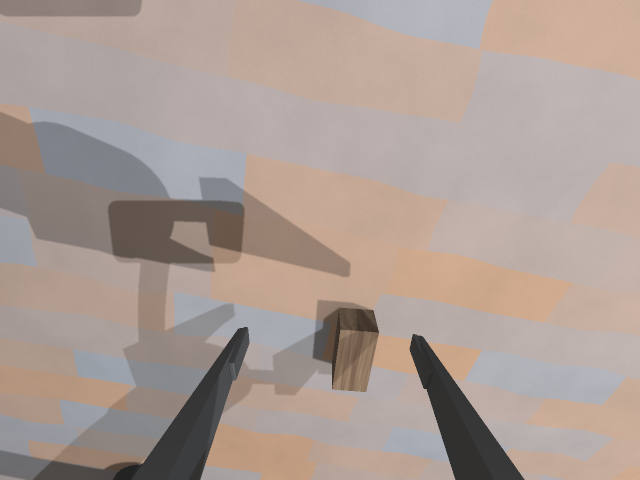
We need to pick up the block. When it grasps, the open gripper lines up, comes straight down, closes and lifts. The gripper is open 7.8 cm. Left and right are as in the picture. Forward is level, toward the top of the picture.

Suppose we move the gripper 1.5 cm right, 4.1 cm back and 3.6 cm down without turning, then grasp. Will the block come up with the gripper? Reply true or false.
true
